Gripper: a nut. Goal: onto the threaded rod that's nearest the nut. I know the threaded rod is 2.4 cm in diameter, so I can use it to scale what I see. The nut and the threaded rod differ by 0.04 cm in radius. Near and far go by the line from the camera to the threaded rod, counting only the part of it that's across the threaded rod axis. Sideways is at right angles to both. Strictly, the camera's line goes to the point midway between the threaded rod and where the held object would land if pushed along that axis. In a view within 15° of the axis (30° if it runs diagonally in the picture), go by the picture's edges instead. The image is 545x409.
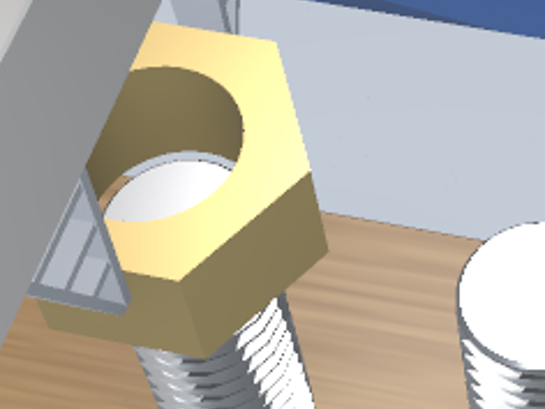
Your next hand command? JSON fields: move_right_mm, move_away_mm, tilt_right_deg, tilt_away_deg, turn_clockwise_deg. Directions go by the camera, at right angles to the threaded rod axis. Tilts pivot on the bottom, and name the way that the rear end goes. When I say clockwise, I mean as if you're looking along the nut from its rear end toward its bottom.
{"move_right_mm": 0.1, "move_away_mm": 0.1, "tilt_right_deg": 0, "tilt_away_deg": 0, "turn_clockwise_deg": 0}
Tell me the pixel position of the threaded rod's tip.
(178, 225)
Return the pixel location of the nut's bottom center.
(177, 225)
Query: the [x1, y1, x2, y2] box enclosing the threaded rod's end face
[100, 160, 256, 293]
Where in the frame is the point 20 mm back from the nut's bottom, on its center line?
(150, 143)
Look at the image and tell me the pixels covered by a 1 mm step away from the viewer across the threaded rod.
5.9
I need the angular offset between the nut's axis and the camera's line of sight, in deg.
34.6 deg
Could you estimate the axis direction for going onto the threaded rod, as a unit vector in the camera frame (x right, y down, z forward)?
[0.01, 0.64, 0.77]
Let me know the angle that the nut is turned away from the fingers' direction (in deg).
0.3 deg
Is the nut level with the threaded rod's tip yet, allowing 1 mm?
Yes
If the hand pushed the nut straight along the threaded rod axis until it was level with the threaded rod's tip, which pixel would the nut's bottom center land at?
(177, 225)
